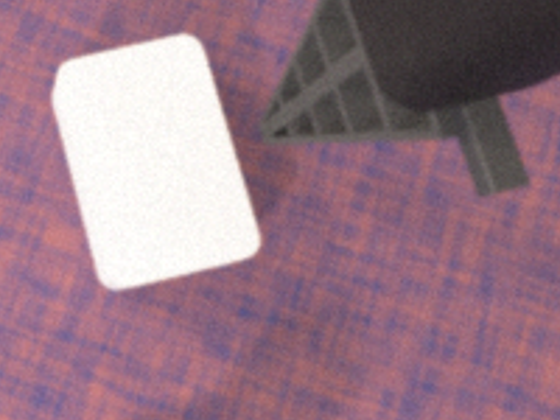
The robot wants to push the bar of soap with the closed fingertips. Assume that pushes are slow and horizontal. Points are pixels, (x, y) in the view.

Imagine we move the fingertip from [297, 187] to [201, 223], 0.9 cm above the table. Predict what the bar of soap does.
It slides, and turns clockwise by about 15° (seen from above).
